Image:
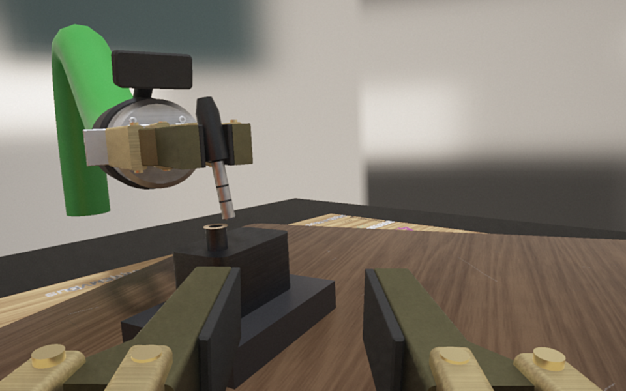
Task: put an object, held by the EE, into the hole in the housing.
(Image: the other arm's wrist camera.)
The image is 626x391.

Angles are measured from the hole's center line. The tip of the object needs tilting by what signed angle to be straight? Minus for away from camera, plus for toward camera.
-4°
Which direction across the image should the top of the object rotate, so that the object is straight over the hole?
Right
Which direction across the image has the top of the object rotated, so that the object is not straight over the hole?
Left
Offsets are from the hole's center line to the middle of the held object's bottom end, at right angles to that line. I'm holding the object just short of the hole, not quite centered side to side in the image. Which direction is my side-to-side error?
Rightward.
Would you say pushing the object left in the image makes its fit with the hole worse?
No
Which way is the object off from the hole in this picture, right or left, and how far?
Right, 7 mm
